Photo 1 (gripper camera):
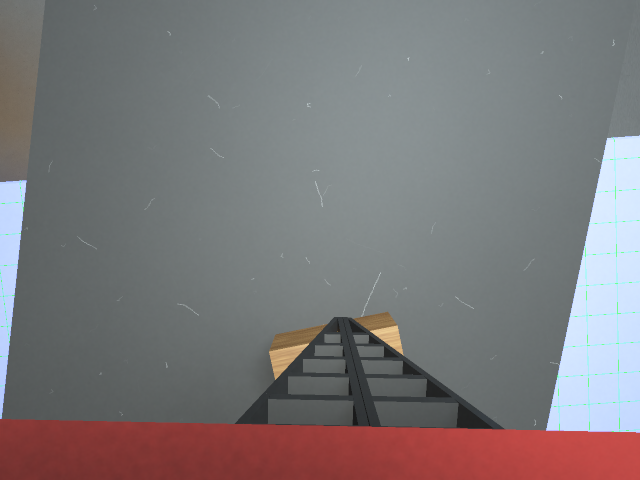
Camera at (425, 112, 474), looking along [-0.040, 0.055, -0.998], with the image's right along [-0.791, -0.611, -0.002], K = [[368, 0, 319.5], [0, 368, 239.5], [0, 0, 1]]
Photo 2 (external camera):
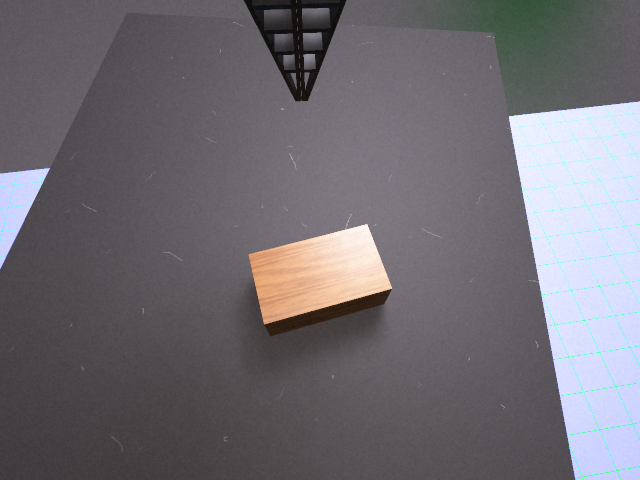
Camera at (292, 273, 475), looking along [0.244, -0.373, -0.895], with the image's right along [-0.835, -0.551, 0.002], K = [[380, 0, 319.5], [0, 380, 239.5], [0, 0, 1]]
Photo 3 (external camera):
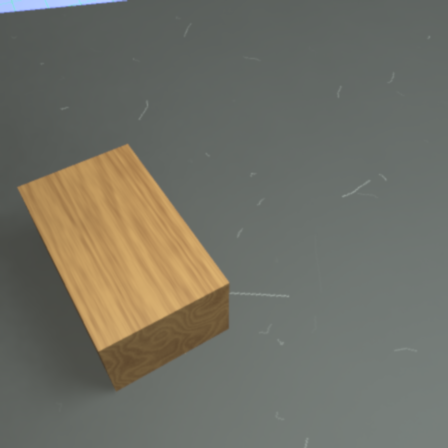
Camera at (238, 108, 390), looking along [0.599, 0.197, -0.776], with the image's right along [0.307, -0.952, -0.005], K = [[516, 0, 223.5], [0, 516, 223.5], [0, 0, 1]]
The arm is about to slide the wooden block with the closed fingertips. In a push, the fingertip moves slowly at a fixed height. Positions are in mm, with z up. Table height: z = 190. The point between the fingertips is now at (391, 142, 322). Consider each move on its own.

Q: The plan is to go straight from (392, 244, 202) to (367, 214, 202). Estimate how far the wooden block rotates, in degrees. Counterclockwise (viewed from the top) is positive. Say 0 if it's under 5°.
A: 0

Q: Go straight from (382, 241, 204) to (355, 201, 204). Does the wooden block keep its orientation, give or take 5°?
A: Yes

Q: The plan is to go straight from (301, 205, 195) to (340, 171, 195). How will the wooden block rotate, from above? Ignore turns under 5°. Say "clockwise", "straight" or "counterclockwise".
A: counterclockwise

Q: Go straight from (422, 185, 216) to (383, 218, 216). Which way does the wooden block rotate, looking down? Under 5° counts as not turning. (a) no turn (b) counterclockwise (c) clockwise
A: b

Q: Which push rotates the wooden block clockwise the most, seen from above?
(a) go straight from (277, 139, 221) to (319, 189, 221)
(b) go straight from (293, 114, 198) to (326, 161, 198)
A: (a)

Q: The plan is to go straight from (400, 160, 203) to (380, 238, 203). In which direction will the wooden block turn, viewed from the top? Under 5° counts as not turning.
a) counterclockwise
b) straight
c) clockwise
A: a

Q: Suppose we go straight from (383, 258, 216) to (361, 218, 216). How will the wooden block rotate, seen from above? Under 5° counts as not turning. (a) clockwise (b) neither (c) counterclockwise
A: b

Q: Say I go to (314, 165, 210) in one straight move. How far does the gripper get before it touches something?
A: About 118 mm

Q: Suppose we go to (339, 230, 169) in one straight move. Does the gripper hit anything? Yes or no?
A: Yes

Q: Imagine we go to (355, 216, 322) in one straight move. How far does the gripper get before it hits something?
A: All the way
